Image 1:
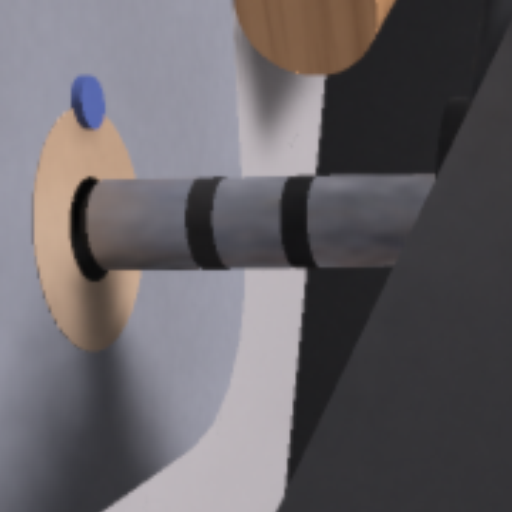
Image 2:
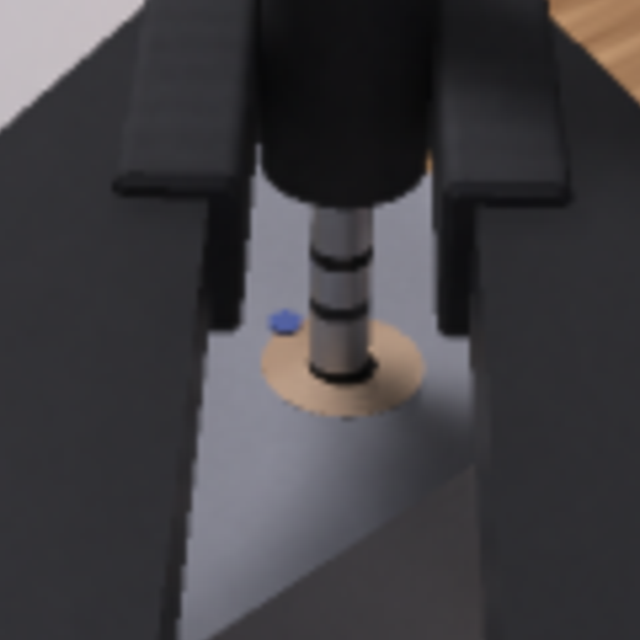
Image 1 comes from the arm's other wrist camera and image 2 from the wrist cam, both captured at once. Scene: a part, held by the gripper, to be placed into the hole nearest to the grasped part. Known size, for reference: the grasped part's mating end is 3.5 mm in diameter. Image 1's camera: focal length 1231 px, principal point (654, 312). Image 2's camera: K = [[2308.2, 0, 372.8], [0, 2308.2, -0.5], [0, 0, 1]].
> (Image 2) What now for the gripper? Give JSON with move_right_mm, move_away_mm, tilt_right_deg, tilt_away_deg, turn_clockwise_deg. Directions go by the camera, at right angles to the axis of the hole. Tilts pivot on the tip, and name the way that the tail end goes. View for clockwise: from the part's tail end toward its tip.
{"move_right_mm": 0.3, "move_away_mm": 0.0, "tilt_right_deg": 1, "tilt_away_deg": 1, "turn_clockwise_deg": 0}

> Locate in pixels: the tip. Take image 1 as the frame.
(94, 225)

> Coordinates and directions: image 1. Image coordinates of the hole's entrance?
(92, 229)

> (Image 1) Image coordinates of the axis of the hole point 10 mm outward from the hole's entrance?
(352, 227)

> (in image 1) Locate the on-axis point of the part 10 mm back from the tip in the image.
(354, 221)

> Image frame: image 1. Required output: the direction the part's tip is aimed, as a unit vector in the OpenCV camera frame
[-1.00, 0.01, 0.02]

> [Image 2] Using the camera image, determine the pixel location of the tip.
(338, 362)

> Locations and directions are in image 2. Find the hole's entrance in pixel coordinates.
(342, 364)

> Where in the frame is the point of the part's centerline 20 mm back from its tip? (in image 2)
(346, 67)

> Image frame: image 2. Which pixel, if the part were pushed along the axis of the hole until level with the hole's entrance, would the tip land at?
(338, 364)

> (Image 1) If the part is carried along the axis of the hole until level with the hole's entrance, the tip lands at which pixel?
(89, 225)

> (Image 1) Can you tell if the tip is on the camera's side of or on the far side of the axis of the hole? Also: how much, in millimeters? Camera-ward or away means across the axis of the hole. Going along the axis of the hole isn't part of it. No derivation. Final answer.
camera's side, 0.2 mm
